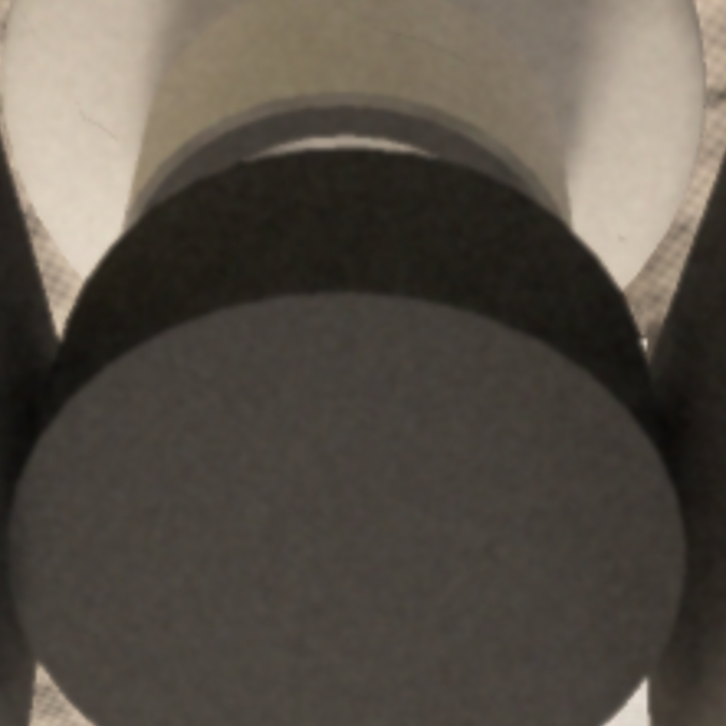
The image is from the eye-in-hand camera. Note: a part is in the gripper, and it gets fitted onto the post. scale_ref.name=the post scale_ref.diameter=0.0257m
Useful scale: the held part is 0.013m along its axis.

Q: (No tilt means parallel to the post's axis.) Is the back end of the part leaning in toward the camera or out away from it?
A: toward

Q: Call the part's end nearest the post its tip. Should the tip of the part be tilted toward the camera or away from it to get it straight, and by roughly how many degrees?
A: Toward the camera, 4°
